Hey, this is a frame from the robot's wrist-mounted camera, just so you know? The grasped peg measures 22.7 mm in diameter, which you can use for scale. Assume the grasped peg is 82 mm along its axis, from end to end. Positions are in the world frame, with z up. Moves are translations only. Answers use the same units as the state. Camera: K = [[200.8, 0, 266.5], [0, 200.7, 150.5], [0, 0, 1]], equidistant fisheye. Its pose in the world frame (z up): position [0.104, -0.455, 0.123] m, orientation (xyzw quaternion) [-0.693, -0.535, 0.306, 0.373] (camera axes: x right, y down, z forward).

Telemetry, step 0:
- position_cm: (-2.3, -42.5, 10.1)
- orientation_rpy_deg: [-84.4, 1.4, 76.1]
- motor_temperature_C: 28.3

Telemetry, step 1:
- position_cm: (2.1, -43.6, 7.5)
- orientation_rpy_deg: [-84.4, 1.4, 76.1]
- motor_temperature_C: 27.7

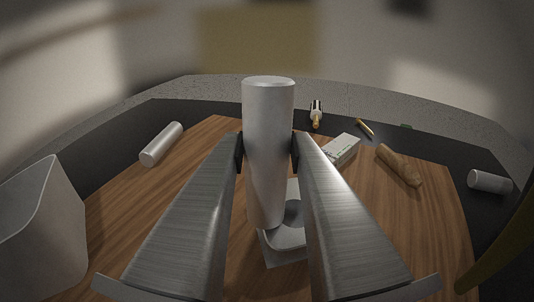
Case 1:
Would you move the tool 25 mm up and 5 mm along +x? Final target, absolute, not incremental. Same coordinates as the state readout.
(2.6, -43.6, 10.0)
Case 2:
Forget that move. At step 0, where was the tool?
(-2.3, -42.5, 10.1)
